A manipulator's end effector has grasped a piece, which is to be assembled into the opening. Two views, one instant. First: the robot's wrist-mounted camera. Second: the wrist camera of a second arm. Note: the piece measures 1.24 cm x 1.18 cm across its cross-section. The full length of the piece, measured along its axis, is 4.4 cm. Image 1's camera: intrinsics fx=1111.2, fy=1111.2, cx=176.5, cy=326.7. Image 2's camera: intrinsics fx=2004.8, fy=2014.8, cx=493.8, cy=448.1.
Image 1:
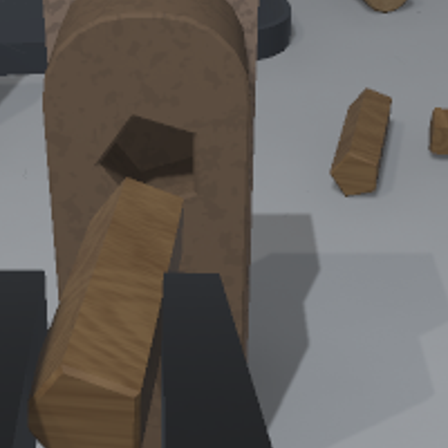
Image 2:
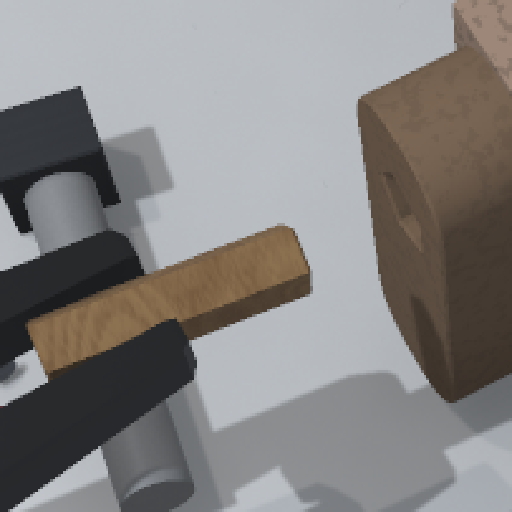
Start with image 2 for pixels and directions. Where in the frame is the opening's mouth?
[402, 210]
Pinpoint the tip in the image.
[300, 255]
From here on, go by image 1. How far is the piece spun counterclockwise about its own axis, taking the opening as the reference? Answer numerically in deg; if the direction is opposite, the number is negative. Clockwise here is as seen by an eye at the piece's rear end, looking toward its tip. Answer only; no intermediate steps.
-2
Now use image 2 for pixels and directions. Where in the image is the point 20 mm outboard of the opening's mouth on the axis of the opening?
[293, 264]
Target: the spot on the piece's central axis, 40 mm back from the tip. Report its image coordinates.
[63, 345]
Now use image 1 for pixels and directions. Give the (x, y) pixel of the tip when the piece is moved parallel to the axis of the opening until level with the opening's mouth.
[148, 158]
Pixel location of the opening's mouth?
[151, 165]
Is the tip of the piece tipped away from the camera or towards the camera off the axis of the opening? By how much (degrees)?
away, 3°
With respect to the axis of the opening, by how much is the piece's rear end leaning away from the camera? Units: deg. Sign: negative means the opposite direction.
-3
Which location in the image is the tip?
[142, 221]
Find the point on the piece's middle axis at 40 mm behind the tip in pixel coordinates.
[90, 399]
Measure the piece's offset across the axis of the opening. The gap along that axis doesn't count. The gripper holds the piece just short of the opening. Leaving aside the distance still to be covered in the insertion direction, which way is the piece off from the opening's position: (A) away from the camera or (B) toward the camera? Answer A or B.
B
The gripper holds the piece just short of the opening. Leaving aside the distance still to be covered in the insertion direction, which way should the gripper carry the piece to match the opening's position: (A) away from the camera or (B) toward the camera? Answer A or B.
A
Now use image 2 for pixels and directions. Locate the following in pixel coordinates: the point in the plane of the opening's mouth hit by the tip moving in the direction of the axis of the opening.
[400, 205]
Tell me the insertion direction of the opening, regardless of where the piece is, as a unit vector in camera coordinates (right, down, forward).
[0.87, -0.46, 0.18]
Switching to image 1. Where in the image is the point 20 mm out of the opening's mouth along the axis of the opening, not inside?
[145, 234]
